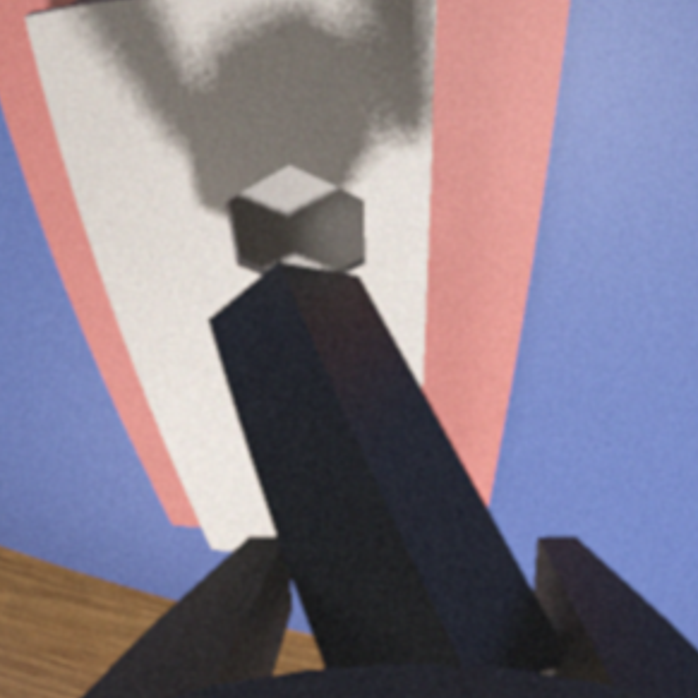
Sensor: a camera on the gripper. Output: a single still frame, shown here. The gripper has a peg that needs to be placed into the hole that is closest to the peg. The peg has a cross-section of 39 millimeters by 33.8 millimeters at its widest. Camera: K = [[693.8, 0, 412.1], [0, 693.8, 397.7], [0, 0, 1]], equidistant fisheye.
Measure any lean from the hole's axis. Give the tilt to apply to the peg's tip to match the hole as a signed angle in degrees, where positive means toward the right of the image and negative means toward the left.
+22.6°

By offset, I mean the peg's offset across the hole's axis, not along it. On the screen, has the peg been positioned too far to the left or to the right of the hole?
It has been positioned too far to the right.

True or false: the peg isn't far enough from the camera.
True

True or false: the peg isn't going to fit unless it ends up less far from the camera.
False
